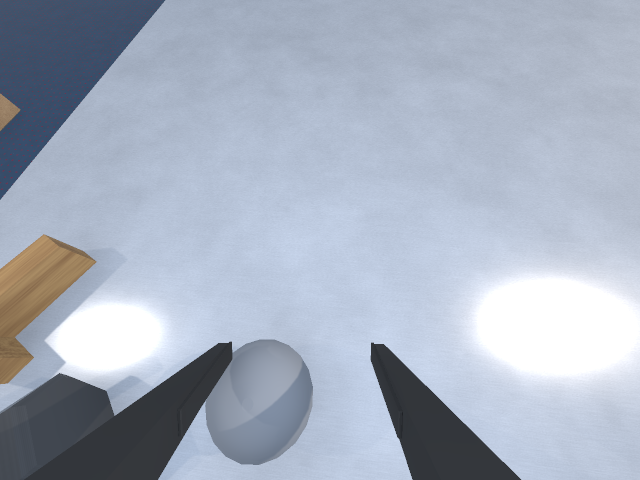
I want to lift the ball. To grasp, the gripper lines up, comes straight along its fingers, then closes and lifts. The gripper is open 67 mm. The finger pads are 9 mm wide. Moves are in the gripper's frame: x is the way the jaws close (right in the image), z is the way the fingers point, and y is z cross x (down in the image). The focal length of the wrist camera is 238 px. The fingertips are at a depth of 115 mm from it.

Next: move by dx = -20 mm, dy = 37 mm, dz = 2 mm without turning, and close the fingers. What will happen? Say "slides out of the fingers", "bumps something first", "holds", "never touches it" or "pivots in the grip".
holds
